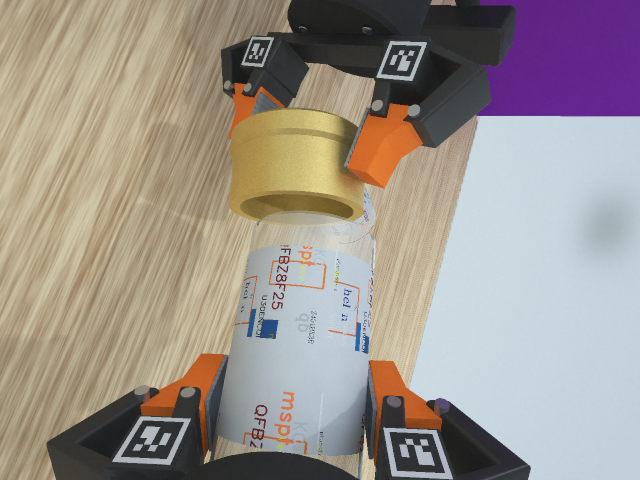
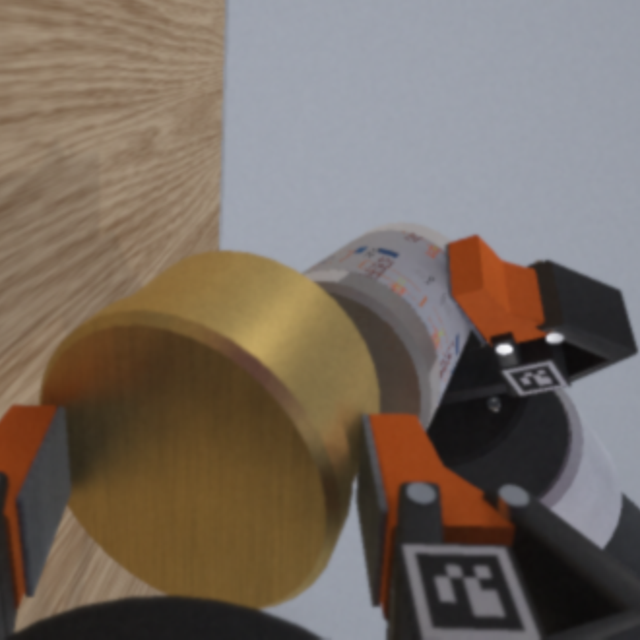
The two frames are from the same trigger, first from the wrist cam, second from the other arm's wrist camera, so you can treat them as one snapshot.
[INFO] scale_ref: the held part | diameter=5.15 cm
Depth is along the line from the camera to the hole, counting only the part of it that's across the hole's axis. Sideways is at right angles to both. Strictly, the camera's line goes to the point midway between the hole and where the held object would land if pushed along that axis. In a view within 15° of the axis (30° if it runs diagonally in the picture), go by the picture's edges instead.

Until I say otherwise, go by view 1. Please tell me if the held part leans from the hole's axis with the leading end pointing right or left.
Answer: right

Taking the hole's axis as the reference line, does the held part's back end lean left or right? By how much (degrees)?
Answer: left, 5°

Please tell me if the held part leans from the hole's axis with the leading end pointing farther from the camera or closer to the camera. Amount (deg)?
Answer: farther, 10°

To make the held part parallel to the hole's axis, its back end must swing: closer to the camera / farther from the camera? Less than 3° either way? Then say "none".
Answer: farther
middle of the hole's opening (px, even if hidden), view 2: [247, 375]

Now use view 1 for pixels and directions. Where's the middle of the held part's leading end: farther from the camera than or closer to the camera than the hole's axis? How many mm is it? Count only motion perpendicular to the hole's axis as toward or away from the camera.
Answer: closer, 13.6 mm

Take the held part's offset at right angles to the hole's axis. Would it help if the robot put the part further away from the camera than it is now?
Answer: Yes

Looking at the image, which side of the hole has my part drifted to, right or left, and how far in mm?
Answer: Right, 8.1 mm

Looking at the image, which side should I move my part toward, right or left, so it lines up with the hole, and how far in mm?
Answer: Left, 8.1 mm
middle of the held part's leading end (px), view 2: [322, 387]
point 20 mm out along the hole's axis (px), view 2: [279, 334]
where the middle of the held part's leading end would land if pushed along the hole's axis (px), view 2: [303, 418]
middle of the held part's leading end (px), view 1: [314, 234]
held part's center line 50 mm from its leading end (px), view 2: [374, 327]
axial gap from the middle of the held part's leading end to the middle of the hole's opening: 13.5 mm
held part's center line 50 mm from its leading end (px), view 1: [299, 357]
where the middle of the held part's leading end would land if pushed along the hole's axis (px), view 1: [315, 204]
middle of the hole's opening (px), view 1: [296, 211]

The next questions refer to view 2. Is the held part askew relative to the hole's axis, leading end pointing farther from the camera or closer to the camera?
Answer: closer

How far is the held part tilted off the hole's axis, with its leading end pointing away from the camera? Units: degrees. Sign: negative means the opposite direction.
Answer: -9
